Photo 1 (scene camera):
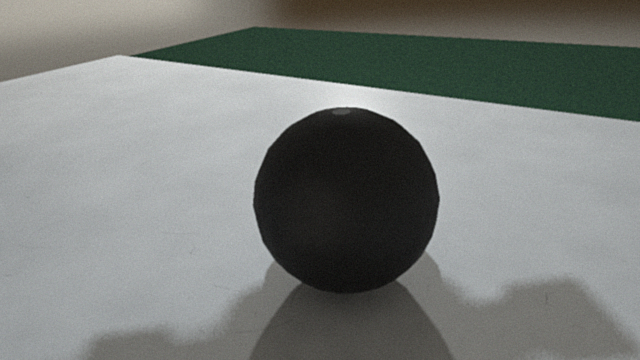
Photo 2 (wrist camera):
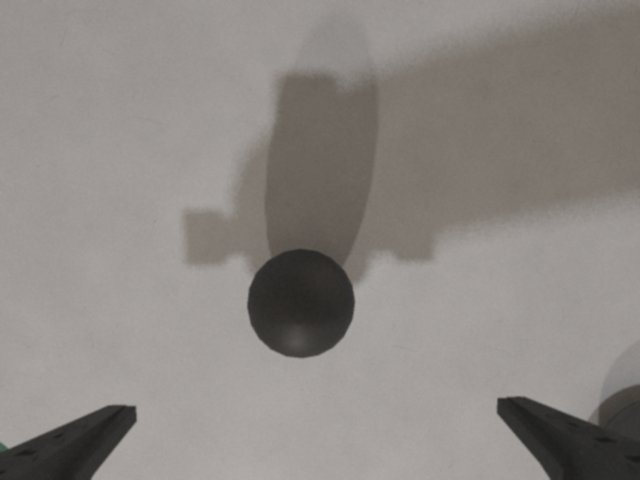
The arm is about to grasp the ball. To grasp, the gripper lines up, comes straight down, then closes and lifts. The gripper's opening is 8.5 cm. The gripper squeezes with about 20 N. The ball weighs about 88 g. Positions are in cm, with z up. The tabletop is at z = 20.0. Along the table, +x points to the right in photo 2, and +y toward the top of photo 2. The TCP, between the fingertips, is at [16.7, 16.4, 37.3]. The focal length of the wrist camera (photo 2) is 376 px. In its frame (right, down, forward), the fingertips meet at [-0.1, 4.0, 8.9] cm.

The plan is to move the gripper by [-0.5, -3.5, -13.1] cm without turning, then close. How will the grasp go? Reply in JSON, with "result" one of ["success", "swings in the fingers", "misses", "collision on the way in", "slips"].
{"result": "slips"}
